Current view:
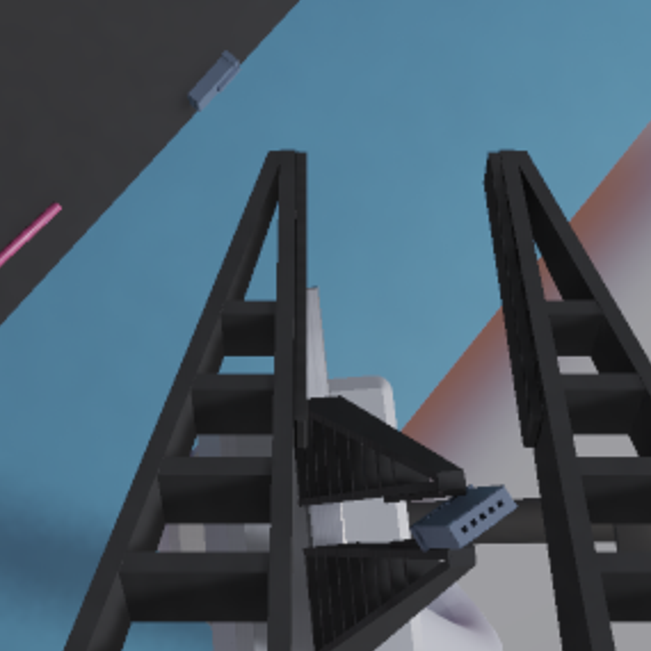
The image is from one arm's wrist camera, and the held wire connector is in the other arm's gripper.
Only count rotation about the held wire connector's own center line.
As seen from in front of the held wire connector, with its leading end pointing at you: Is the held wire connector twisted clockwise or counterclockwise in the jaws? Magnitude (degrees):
counterclockwise, 27°
